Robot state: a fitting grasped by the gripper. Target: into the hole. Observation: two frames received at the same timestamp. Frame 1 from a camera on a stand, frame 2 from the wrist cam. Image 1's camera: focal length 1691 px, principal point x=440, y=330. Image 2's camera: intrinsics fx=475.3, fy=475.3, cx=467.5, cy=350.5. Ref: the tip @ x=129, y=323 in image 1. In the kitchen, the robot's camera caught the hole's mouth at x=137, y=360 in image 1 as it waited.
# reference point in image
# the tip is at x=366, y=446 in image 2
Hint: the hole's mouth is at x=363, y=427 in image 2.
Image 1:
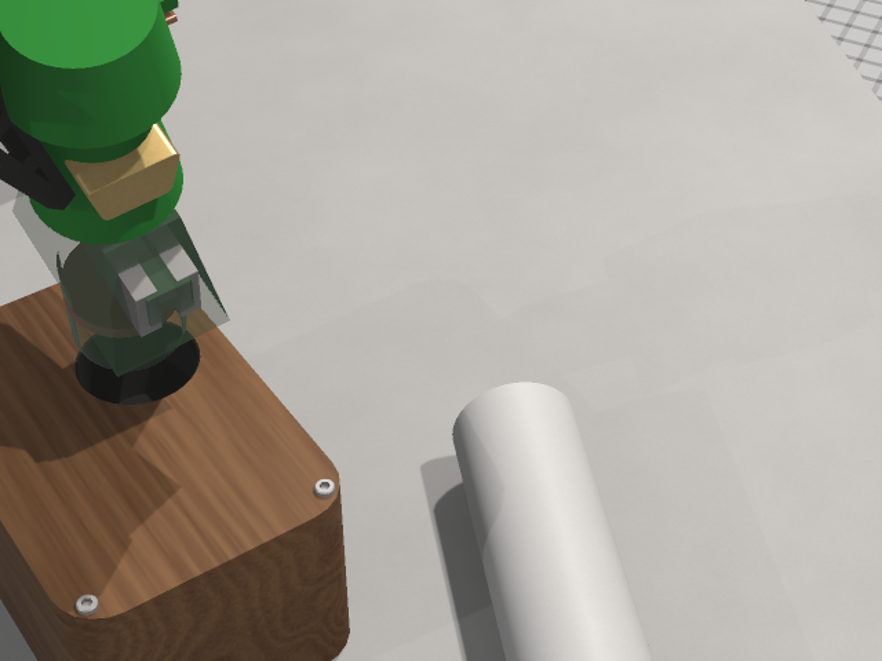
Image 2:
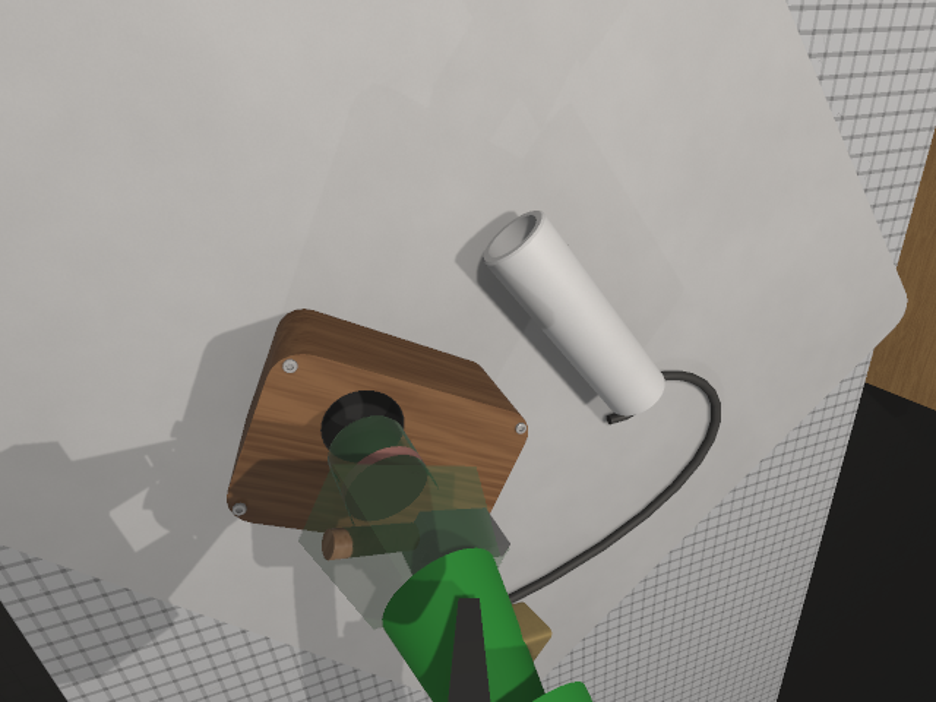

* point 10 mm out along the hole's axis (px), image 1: x=132, y=329
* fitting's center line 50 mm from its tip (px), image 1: x=108, y=198
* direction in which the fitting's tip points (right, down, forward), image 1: [-0.07, 0.51, 0.86]
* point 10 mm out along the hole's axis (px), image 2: x=366, y=442
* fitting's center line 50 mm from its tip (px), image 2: x=430, y=572
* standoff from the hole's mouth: 11.8 mm
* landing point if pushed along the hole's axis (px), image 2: x=362, y=428
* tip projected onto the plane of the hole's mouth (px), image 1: x=135, y=360
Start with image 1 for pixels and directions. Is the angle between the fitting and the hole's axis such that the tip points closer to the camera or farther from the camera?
farther
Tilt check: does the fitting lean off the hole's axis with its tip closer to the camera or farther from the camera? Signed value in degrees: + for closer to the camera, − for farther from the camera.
-17
